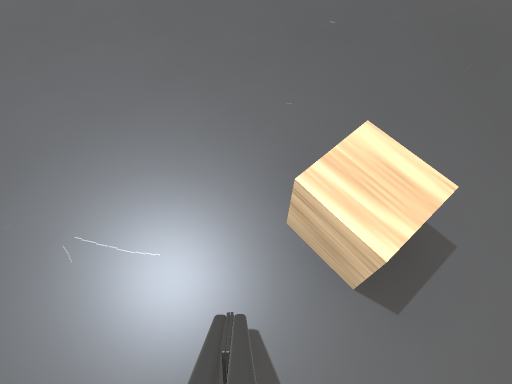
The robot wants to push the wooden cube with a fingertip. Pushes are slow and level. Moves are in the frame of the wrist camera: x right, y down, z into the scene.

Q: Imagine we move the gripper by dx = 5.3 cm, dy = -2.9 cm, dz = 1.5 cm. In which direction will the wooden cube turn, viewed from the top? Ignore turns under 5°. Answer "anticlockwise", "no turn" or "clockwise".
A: anticlockwise

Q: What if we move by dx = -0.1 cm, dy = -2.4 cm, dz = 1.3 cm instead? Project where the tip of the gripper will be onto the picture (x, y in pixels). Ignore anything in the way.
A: [230, 258]

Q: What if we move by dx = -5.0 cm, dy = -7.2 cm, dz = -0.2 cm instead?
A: [90, 132]

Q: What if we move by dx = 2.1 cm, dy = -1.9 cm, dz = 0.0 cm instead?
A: [291, 279]
